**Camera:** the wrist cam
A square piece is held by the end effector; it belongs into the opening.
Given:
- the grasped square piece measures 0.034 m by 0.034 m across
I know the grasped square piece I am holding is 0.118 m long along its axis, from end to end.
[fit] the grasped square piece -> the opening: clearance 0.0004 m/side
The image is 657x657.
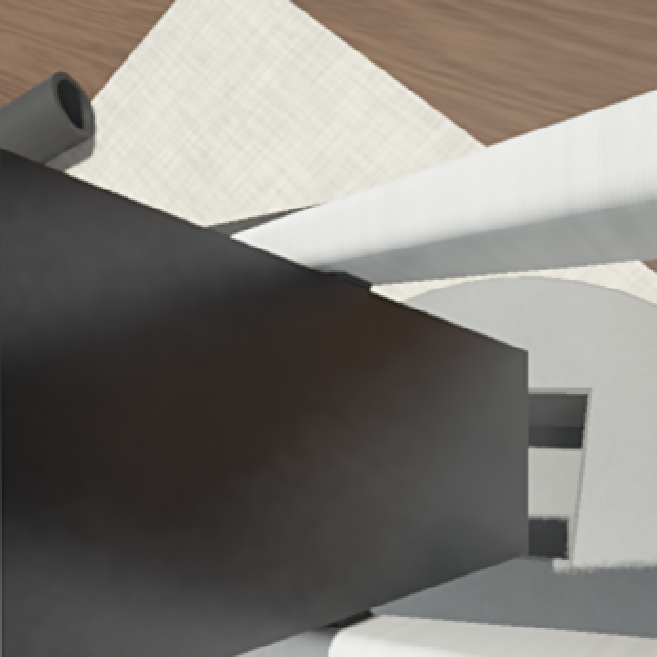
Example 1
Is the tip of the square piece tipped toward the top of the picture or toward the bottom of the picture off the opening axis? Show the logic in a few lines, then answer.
Tip at (432, 452)
50 mm back along its center line: (298, 451)
If it were straight, that would be at (309, 356)
The difference has a component of 86.7 px toward the bottom of the picture
At about 7.0 px/mm, that's 86.7 / 7.0 = 12.4 mm
Its rear end leans asin(12.4 / 50) = 14° that way, so its tip points toward the top of the picture
Answer: Up

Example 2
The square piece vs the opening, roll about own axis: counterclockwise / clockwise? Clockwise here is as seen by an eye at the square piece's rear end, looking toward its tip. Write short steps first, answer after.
Across its tip, its midline runs from (432, 365) to (432, 540)
Matched to the opening, that would run from (436, 365) to (427, 539)
So it's rolled about 3° counterclockwise
Answer: Counterclockwise

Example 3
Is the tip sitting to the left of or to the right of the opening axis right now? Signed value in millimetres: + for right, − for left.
-1.6

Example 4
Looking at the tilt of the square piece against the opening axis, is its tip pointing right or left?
Right

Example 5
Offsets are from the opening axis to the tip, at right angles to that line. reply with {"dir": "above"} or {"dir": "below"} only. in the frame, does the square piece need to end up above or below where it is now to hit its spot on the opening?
{"dir": "above"}

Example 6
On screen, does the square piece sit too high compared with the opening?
No

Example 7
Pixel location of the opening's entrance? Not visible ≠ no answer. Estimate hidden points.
(490, 469)

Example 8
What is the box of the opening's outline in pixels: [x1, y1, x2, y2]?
[400, 390, 587, 559]

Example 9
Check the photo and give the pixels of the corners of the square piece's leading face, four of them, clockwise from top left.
(351, 370), (522, 359), (522, 545), (351, 535)

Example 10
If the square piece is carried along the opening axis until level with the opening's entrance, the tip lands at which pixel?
(485, 494)
